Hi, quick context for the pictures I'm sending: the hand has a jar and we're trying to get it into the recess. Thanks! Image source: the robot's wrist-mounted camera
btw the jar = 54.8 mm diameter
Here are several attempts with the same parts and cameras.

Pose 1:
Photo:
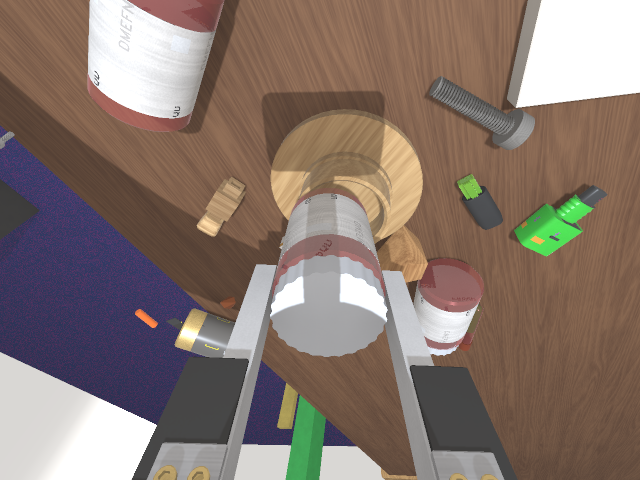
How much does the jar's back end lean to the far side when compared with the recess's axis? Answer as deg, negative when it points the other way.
-12

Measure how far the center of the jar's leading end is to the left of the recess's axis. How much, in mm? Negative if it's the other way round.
+9.3
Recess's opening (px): [342, 218]

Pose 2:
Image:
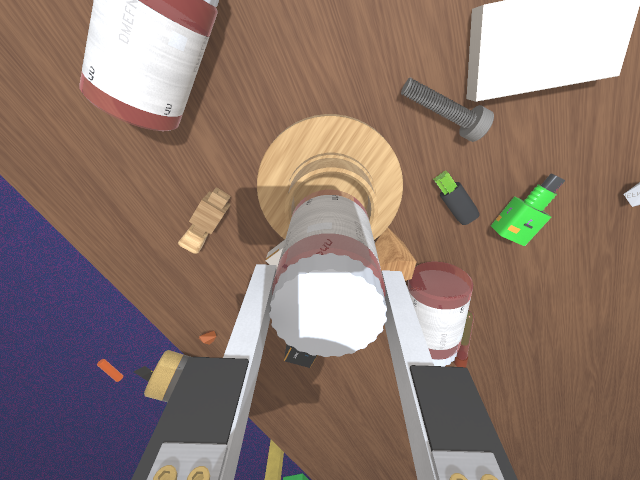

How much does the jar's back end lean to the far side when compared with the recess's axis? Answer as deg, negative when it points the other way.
-1

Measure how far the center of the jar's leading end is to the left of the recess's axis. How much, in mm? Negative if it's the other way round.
+1.1
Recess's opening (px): [331, 213]

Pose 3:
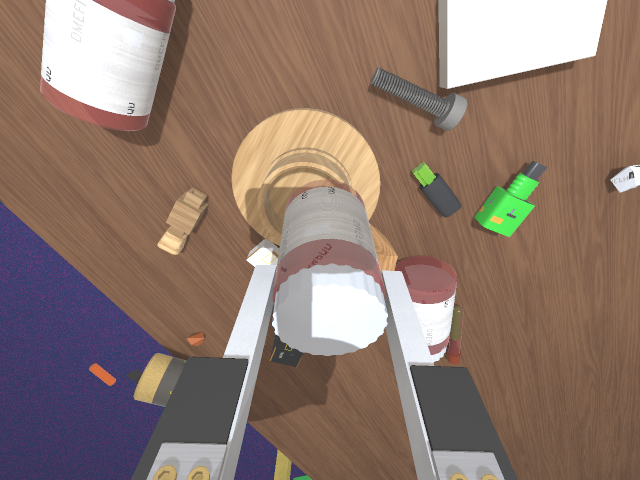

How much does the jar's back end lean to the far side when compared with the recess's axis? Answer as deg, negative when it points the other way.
+7

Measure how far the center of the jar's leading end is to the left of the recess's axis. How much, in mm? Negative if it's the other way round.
-14.7
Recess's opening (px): [305, 209]

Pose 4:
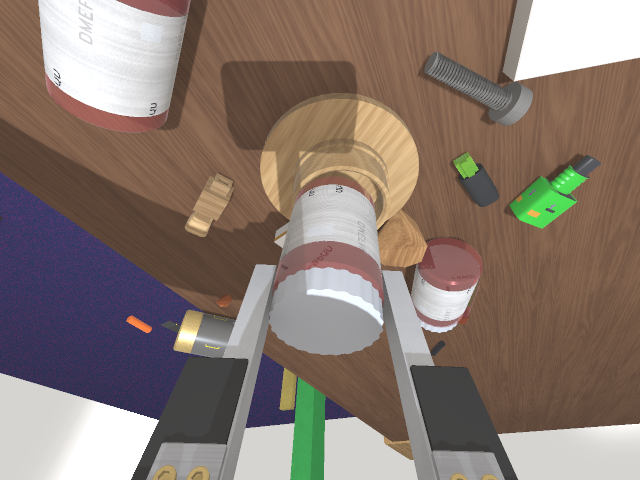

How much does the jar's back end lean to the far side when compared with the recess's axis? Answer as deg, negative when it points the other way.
-6

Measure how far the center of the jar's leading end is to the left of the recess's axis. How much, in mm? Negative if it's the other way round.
+4.6
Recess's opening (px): [340, 208]
